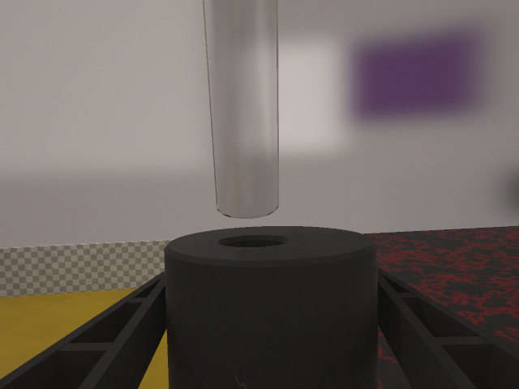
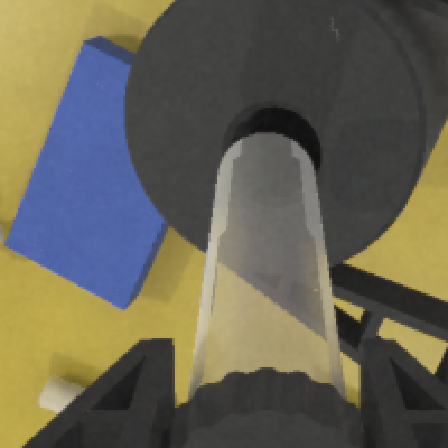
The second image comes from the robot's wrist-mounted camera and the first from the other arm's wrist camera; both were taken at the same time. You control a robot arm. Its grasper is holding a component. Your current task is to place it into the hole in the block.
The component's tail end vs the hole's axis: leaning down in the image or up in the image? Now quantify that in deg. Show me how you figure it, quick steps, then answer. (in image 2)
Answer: Leading end at [266, 177]
50 mm back along its center line: [266, 290]
If it were straight, that would be at [179, 258]
The difference has a component of 28.2 px down in the image
At about 6.17 px/mm, that's 28.2 / 6.17 = 4.6 mm
Its tail end leans asin(4.6 / 50) = 5° that way, so its leading end points up in the image
Final answer: down, 5°
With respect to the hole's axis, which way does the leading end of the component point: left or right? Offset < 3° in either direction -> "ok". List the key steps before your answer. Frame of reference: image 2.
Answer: Leading end at [266, 177]
50 mm back along its center line: [266, 290]
If it were straight, that would be at [179, 258]
The difference has a component of 83.3 px right
At about 6.25 px/mm, that's 83.3 / 6.25 = 13.3 mm
Its tail end leans asin(13.3 / 50) = 15° that way, so its leading end points left
Final answer: left
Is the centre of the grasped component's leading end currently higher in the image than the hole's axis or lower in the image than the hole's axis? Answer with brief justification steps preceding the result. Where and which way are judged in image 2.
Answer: Leading end at [266, 177], hole at [273, 154]
Gap along the axis ≈ 10.5 mm
Pushed straight in, it lands at [279, 165]
Its miss has a component of 10.1 px down in the image
Scale that way ≈ 4.57 px/mm
Offset = 10.1 / 4.57 = 2.2 mm
Final answer: lower
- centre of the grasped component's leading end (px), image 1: [247, 208]
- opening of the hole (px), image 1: [254, 240]
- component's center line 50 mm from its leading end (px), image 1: [241, 31]
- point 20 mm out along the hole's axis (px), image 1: [252, 177]
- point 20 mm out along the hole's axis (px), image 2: [246, 178]
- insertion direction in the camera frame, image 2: [0.28, -0.21, 0.94]
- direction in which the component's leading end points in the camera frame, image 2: [0.01, -0.30, 0.95]
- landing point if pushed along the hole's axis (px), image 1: [248, 241]
